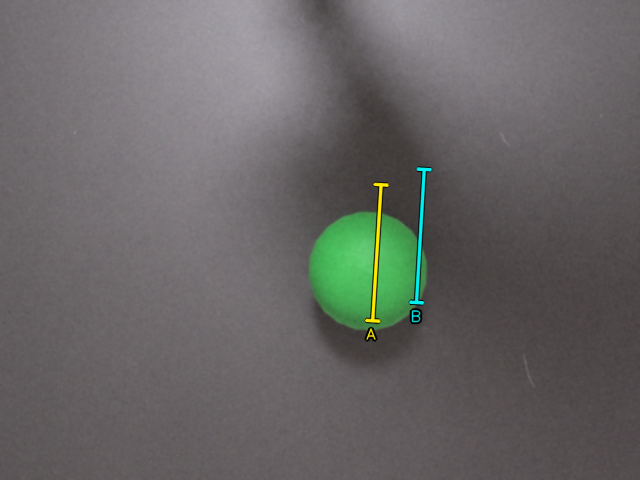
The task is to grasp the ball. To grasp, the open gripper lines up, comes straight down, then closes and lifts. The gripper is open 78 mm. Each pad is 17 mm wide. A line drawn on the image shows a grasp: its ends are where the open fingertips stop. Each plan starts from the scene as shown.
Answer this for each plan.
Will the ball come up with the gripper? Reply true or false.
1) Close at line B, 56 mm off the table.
false
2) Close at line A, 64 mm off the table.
false
